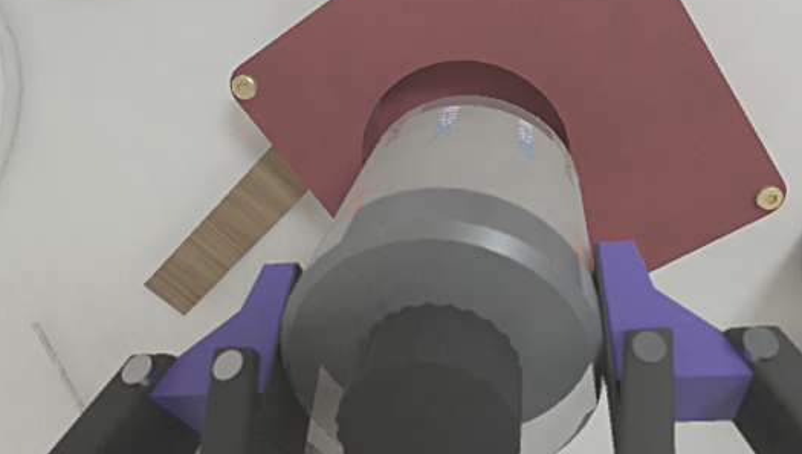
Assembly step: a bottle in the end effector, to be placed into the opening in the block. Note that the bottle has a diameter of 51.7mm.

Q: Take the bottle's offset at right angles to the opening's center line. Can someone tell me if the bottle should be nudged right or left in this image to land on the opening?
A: It should be nudged left.

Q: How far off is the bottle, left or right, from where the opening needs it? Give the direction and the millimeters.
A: 3.3 mm right

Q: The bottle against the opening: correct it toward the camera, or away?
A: away

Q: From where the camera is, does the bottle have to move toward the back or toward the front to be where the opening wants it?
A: back

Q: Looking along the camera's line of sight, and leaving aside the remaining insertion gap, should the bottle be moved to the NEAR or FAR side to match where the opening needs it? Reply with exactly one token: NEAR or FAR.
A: FAR
